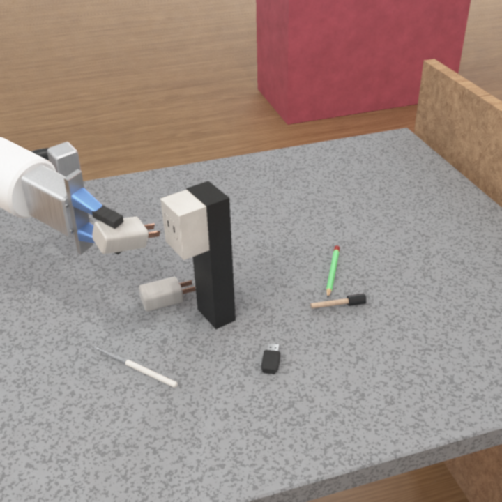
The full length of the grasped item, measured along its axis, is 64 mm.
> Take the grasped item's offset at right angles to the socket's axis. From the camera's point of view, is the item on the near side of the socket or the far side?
The far side.
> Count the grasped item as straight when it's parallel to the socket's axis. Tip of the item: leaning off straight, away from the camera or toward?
Away
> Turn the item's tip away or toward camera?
toward
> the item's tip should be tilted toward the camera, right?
yes
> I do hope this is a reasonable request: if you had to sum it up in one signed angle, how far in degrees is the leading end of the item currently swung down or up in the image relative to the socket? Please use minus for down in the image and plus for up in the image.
-11°
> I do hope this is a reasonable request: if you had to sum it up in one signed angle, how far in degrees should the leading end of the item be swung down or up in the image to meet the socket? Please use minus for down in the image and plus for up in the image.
+11°
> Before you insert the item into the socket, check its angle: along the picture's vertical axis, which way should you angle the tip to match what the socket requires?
Up
